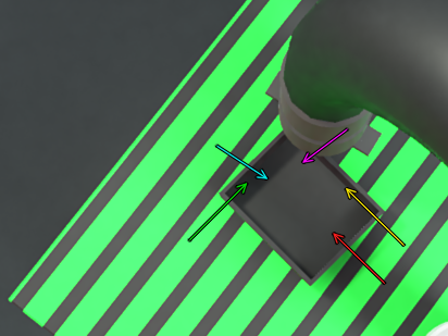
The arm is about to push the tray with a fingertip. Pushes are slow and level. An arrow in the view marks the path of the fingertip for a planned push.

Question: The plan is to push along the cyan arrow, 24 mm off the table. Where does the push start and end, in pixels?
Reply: From [217, 146] to [266, 178]

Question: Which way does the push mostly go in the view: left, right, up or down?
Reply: right

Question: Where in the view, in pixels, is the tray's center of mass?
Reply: [301, 205]

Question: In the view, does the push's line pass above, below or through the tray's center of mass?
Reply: Through it

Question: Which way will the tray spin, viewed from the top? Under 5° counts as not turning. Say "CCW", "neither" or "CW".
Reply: neither
